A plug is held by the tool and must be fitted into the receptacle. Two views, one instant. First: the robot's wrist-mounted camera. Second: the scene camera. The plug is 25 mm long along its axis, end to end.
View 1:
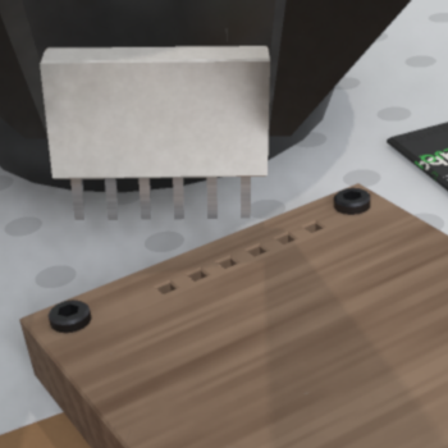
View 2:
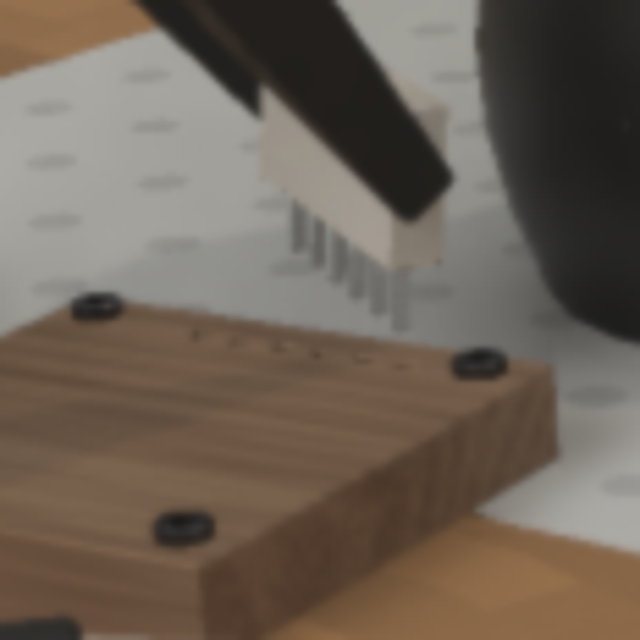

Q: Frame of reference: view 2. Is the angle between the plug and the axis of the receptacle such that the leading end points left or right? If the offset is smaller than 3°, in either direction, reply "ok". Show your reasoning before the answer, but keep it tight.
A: Leading end at (346, 289)
10 mm back along its center line: (349, 200)
If it were straight, that would be at (340, 198)
The difference has a component of 8.4 px right
At about 9.52 px/mm, that's 8.4 / 9.52 = 0.9 mm
Its rear end leans asin(0.9 / 10) = 5° that way, so its leading end points left
Answer: left

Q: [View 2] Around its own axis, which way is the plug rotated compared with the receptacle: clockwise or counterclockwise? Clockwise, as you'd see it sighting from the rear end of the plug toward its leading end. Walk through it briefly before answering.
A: Across its leading end, its midline runs from (340, 290) to (353, 288)
Matched to the receptacle, that would run from (342, 291) to (350, 287)
So it's rolled about 30° clockwise
Answer: clockwise

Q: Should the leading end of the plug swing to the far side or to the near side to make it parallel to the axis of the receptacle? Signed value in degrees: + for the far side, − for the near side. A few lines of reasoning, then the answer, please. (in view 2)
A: Leading end at (346, 289)
10 mm back along its center line: (349, 200)
If it were straight, that would be at (340, 198)
The difference has a component of 1.6 px to the near side
At about 2.63 px/mm, that's 1.6 / 2.63 = 0.6 mm
Its rear end leans asin(0.6 / 10) = 3° that way, so its leading end points to the far side
Answer: -3

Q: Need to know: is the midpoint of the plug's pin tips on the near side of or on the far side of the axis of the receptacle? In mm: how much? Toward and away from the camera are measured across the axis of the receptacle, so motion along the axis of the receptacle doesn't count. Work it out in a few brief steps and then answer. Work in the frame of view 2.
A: View 2: leading end at (346, 289), receptacle at (301, 349)
View 1: leading end at (162, 217), receptacle at (242, 255)
Let g be the gap along the axis, d the offset away from view 2's camera, and s the offset to the right in view 2
s ≈ 5.2 mm
In view 2 it looks 6.1 mm out along the axis: 0.95 g + 0.31 d = 6.1
In view 1 it looks -11.6 mm across the axis (right is positive): -0.9 d + 0.43 s = -11.6
Solving: g = 1.4 mm, d = 15.4 mm
Answer: 15.4 mm to the far side

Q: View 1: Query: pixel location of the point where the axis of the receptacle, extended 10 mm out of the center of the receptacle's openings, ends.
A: (236, 194)

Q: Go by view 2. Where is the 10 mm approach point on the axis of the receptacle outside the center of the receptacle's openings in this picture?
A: (294, 256)

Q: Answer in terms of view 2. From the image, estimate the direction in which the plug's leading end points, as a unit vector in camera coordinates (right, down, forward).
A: [-0.05, 0.92, 0.38]

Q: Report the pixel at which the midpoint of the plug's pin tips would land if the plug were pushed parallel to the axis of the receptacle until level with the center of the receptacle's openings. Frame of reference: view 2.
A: (347, 302)

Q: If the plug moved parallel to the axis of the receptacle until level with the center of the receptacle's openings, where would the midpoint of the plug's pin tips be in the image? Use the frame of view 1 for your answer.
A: (164, 225)
